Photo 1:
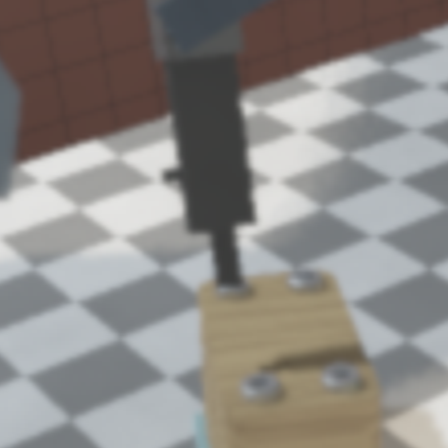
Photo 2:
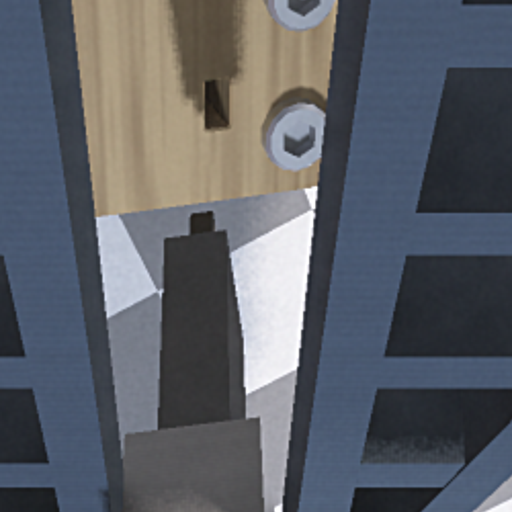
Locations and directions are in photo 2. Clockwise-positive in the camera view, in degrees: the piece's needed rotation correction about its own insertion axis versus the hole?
8.7°
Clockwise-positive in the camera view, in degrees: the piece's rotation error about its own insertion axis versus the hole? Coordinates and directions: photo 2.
-8.7°
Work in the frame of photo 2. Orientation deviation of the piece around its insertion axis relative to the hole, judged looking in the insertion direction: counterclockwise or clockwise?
counterclockwise
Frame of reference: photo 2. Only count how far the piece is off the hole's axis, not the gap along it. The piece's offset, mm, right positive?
-4.6 mm
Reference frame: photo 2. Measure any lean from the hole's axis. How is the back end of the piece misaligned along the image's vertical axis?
Tilted down
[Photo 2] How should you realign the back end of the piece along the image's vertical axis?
Tilt it up
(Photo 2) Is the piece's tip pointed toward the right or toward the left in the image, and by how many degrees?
Toward the right, 16.2°
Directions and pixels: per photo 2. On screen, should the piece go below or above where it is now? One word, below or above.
above
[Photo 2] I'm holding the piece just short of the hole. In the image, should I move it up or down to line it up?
up
